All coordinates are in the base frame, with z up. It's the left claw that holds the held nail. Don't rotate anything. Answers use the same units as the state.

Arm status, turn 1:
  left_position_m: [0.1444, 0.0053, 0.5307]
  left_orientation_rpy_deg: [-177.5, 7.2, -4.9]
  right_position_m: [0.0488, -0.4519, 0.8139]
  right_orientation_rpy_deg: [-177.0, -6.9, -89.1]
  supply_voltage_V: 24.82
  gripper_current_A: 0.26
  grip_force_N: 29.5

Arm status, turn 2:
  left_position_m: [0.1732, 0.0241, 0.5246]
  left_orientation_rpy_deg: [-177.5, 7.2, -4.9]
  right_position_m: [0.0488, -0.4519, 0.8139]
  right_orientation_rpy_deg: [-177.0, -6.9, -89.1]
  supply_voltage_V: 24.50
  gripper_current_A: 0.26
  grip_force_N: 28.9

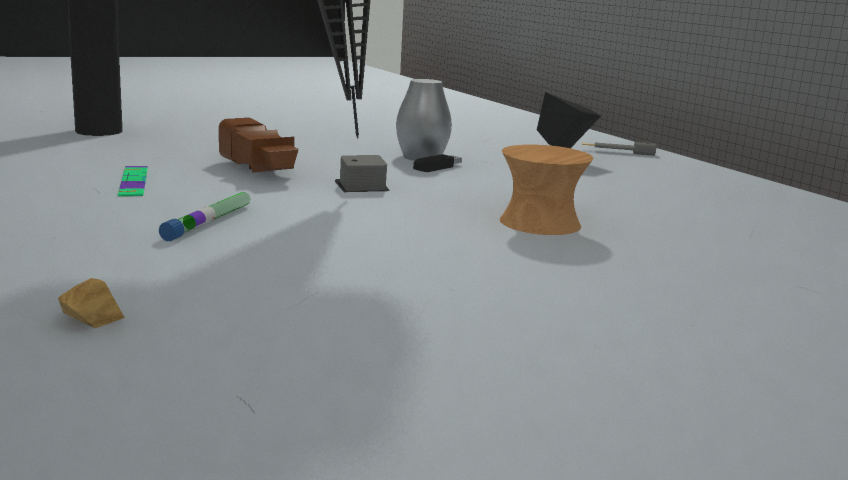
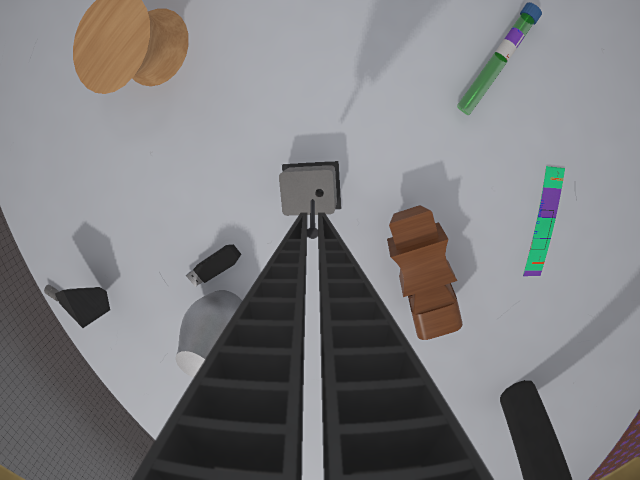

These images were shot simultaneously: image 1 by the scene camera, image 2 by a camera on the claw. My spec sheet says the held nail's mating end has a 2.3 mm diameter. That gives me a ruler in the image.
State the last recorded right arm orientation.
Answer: [-177.0, -6.9, -89.1]
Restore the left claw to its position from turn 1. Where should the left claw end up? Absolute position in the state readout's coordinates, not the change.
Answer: [0.1444, 0.0053, 0.5307]
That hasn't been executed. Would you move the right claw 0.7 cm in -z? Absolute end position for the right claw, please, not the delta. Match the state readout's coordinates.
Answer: [0.0488, -0.4519, 0.8069]
